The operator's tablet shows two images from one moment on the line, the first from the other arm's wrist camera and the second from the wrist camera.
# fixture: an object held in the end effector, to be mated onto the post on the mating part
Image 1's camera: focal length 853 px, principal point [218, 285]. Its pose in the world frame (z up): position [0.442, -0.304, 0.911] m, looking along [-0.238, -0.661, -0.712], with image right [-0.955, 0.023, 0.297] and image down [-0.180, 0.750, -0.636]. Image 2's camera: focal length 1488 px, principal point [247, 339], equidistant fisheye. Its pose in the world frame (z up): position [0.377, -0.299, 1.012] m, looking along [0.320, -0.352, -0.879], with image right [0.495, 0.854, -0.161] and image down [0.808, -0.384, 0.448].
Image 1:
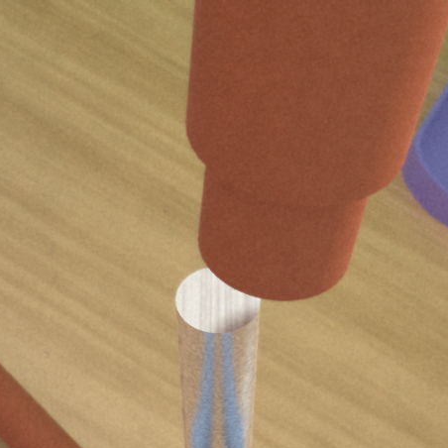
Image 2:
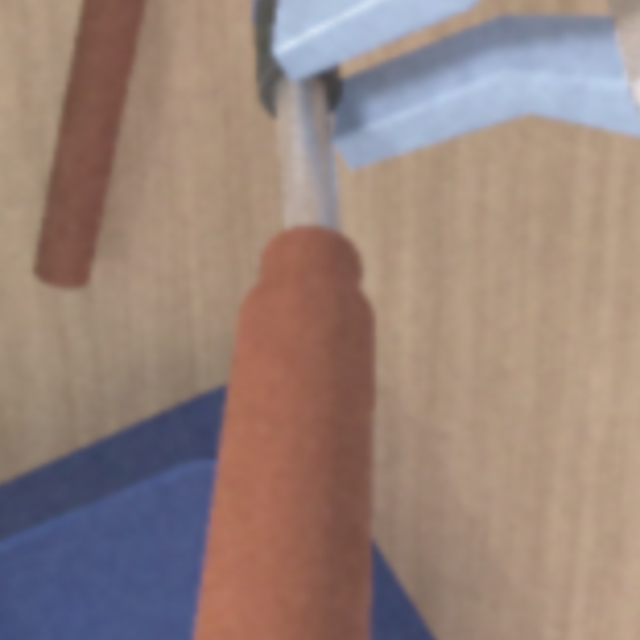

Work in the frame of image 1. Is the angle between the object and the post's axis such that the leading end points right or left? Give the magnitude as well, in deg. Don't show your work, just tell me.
Left, 5 degrees

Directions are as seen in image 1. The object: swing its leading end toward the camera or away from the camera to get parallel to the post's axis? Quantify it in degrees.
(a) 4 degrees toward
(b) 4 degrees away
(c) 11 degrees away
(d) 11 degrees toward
b

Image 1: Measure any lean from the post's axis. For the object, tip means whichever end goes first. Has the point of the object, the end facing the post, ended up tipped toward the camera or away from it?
Toward the camera

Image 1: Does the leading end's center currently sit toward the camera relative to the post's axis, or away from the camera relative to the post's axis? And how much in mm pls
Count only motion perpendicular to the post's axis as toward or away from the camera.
Toward, 0.8 mm
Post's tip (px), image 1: [218, 298]
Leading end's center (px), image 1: [273, 247]
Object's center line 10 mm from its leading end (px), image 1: [296, 131]
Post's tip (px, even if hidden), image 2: [316, 253]
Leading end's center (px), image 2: [311, 265]
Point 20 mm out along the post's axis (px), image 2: [328, 375]
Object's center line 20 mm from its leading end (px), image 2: [301, 388]
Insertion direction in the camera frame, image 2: [-0.02, -0.65, 0.76]
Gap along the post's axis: 7.1 mm
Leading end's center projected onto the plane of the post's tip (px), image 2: [307, 225]
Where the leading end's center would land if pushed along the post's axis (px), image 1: [269, 309]
